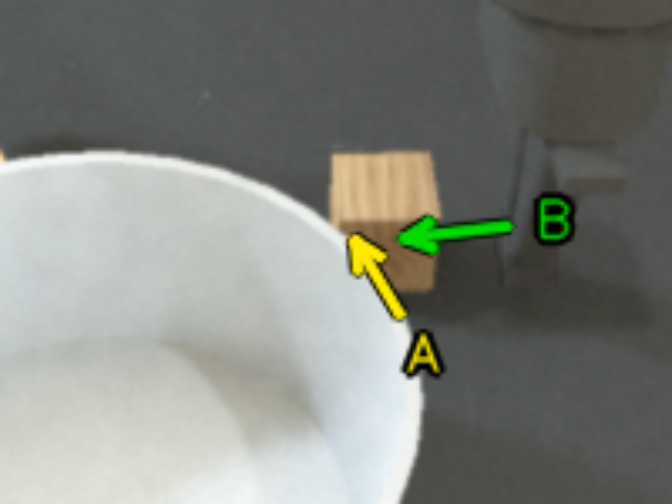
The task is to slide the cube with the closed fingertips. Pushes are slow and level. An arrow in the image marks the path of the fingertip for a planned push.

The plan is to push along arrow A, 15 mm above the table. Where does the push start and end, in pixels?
From (399, 314) to (355, 241)

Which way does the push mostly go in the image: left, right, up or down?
up

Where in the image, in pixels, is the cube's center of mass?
(382, 222)

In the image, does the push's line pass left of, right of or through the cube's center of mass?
Left of it

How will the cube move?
It slides, and turns clockwise by about 20° (seen from above).
